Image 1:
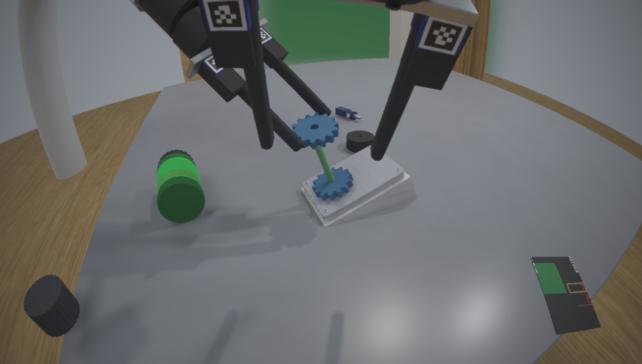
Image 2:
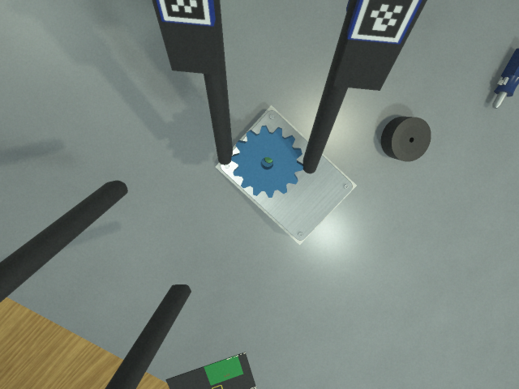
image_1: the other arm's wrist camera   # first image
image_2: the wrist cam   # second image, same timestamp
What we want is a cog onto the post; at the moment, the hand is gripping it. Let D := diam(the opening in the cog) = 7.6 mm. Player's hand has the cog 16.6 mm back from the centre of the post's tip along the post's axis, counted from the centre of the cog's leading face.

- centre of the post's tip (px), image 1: x=318, y=147
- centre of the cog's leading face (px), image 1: x=315, y=133
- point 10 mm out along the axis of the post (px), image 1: x=314, y=139
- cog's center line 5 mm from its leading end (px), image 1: x=314, y=129
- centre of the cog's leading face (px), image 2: x=267, y=160
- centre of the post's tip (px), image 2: x=268, y=155
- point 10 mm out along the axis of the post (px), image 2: x=268, y=155
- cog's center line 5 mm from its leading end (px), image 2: x=267, y=162
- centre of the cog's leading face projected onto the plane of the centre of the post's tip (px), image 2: x=267, y=161
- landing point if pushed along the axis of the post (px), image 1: x=321, y=148
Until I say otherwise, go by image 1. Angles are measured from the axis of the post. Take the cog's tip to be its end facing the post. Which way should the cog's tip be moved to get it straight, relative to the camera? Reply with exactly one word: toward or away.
toward
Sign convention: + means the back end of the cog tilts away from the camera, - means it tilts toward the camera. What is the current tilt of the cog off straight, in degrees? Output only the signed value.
-10
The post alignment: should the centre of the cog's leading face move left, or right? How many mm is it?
3 mm left
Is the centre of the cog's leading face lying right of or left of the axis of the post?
right
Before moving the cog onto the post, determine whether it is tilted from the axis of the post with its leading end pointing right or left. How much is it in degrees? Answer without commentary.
10° left
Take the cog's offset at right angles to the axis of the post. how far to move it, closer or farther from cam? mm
farther, 3 mm
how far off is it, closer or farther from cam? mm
closer, 3 mm
